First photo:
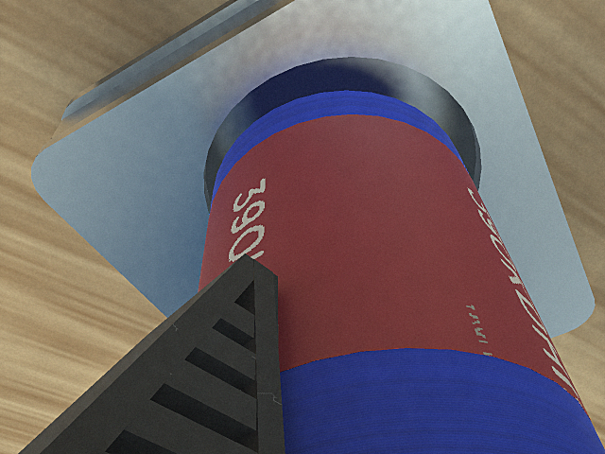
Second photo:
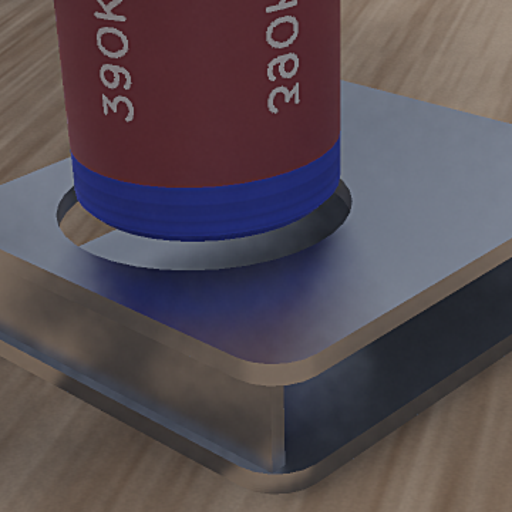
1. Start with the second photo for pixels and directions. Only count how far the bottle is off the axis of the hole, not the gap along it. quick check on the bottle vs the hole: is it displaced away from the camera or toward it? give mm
toward the camera, 1 mm
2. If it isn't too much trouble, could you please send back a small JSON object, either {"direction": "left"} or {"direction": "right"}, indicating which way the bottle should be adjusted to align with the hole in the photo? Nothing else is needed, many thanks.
{"direction": "left"}
